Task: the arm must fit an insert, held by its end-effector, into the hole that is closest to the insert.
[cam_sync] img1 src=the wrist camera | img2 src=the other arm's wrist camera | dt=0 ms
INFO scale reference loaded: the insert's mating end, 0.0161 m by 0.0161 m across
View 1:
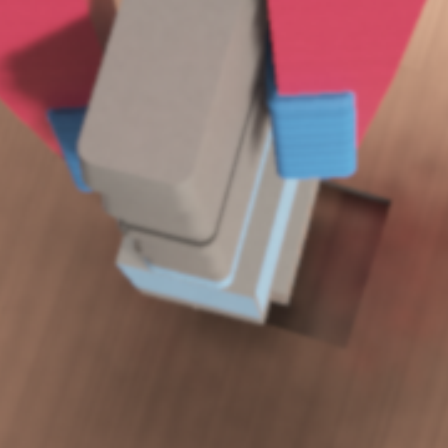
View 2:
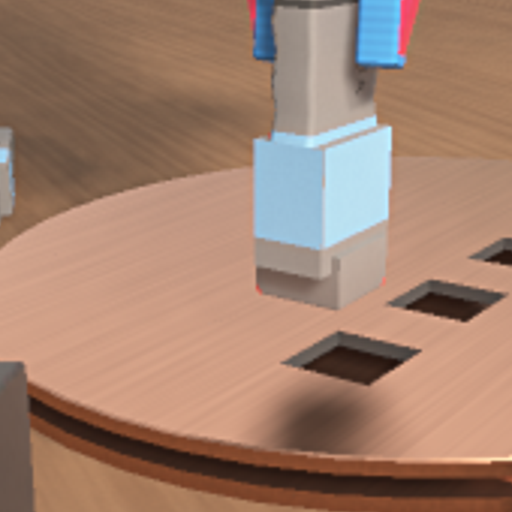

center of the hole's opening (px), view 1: (295, 250)
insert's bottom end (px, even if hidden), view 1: (234, 214)
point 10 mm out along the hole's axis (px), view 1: (290, 237)
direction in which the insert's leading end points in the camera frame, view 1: [0.00, 0.26, 0.97]
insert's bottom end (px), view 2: (321, 289)
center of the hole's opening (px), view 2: (352, 356)
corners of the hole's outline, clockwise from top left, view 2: (279, 363), (338, 330), (423, 350), (368, 386)
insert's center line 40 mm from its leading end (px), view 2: (327, 56)
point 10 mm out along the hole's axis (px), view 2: (351, 302)
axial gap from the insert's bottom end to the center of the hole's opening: 11 mm
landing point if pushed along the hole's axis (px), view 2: (322, 348)
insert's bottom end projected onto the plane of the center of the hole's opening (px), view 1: (243, 230)
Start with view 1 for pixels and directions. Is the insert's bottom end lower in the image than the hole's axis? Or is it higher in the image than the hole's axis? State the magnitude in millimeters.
higher, 2 mm
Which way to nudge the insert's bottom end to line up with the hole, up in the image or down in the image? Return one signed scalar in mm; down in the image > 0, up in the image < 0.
2
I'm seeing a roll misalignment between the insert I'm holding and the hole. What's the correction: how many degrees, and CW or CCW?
3.4° CW
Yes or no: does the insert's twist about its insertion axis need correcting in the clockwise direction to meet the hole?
Yes
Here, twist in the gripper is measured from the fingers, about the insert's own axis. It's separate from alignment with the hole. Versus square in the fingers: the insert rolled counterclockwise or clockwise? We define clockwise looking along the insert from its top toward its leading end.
clockwise
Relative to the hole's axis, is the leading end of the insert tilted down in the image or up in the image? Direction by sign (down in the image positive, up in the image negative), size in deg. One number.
0.7
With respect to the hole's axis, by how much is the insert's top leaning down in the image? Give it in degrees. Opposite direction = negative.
-0.7
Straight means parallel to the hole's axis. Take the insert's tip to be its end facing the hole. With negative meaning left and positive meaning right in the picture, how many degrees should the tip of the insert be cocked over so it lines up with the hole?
2.0°
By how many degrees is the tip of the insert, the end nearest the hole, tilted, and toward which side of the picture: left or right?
2.0° to the left
